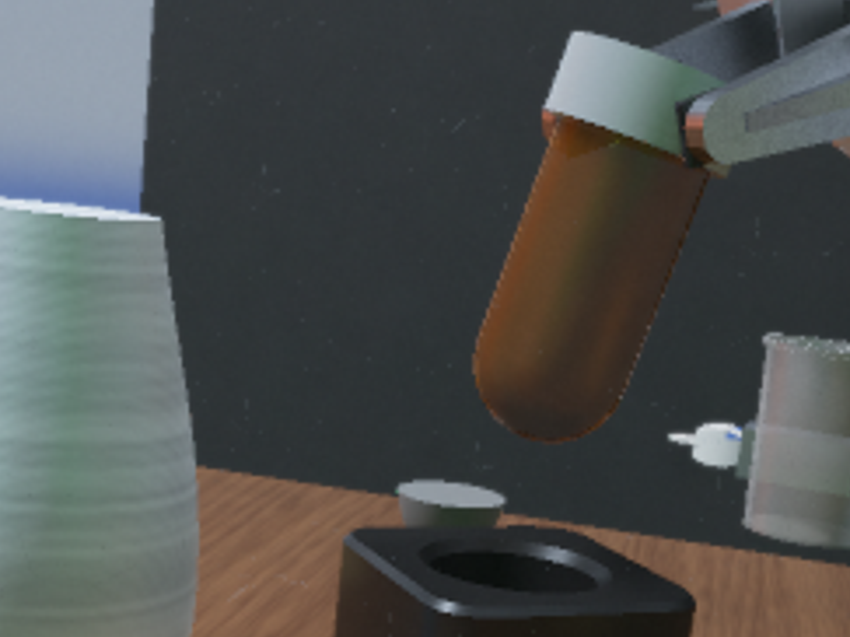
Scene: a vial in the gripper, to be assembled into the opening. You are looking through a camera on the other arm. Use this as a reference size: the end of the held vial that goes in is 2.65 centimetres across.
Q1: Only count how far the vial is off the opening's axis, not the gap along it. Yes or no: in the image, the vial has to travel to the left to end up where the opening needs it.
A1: No

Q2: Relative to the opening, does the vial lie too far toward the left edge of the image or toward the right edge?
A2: It lies too far toward the left edge.

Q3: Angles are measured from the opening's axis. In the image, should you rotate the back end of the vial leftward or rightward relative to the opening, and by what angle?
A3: Leftward, 13°

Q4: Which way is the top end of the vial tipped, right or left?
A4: It's tipped right.
